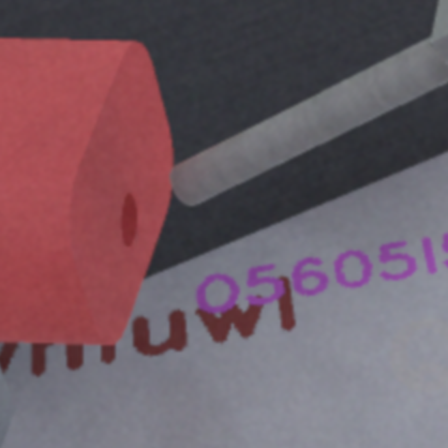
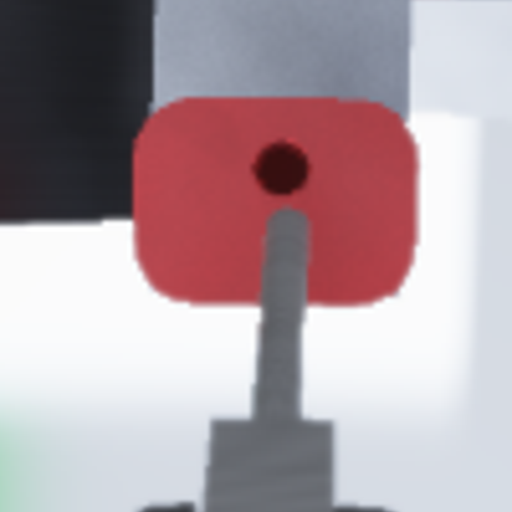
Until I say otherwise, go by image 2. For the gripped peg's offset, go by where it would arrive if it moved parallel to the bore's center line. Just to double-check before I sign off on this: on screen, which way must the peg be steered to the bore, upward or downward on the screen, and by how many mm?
Upward, 7.4 mm
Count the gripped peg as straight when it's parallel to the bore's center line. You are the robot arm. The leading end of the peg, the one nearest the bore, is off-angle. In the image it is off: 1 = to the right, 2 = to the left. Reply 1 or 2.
1
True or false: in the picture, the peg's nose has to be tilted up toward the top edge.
False
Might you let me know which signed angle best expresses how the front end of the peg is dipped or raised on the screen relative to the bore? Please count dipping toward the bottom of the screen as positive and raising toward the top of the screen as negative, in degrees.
-30.8°
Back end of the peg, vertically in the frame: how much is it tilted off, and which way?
30.8°, down
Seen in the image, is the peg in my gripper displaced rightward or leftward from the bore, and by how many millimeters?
Rightward, 0.7 mm
